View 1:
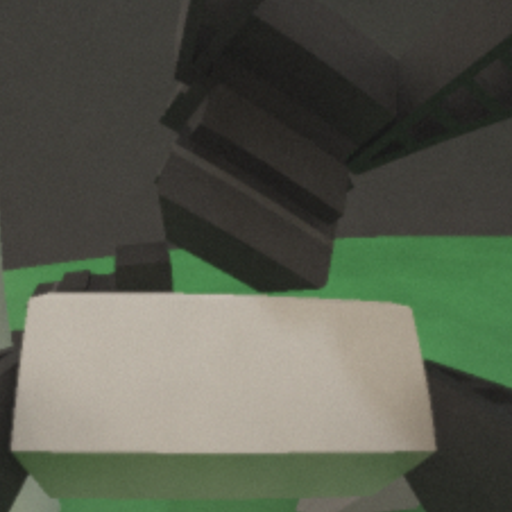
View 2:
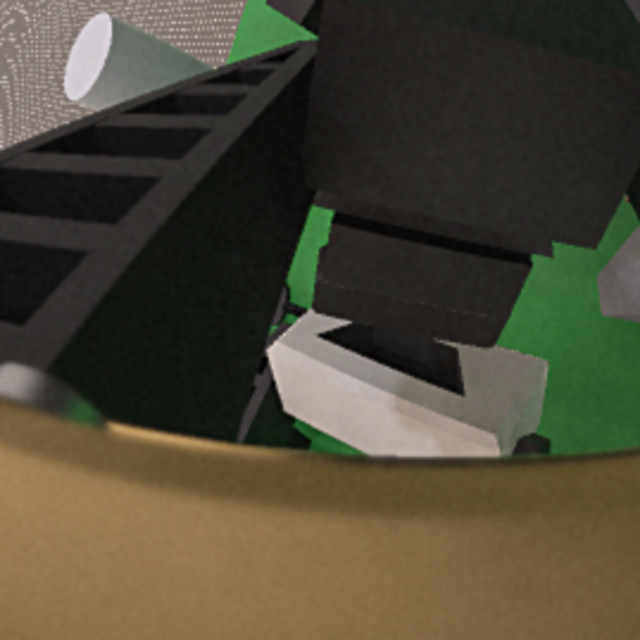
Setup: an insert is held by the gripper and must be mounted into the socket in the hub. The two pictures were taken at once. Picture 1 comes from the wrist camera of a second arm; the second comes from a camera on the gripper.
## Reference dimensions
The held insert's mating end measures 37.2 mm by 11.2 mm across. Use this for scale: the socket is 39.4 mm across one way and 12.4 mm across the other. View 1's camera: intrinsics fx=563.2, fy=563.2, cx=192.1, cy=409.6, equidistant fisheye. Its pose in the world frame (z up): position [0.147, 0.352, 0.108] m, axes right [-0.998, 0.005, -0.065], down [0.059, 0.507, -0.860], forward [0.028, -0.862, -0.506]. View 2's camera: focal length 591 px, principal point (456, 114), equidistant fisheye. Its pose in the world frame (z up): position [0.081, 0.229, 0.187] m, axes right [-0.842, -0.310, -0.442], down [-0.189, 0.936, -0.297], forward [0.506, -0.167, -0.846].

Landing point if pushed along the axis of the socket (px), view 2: (409, 362)
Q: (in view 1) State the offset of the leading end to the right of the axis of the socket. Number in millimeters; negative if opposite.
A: +4
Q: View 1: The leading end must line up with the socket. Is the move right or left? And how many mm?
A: 4 mm left
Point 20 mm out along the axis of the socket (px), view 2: (393, 282)
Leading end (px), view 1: (229, 255)
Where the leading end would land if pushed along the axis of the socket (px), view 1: (233, 326)
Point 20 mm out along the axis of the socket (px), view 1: (205, 244)
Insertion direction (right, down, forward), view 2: [0.00, 0.92, 0.40]
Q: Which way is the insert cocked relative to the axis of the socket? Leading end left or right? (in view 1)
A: Left
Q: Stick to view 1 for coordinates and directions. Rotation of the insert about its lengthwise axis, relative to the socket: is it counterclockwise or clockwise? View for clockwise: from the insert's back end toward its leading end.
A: Counterclockwise
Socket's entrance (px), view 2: (399, 348)
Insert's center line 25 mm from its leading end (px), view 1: (255, 167)
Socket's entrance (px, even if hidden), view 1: (208, 334)
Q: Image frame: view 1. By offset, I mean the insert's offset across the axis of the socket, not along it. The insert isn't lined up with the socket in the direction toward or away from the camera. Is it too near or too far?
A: Too near
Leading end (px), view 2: (405, 313)
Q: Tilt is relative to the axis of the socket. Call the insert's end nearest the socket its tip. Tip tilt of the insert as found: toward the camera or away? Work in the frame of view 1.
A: As found, the tip is tilted 2° toward the camera.
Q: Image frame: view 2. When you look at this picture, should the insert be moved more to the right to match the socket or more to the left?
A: left
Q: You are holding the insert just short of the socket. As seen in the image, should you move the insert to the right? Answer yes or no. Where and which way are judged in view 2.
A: No
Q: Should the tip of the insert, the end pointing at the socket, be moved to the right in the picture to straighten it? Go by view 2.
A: Yes
